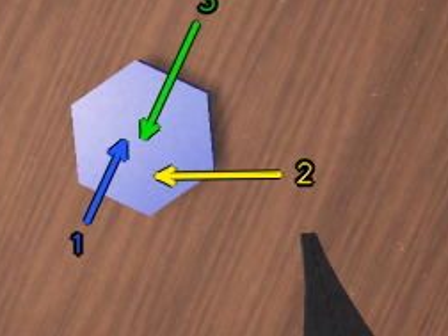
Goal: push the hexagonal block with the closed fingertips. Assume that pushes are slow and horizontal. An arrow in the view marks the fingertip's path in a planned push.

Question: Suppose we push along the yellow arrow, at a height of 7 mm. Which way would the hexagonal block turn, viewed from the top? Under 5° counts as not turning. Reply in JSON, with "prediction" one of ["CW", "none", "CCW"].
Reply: {"prediction": "CW"}
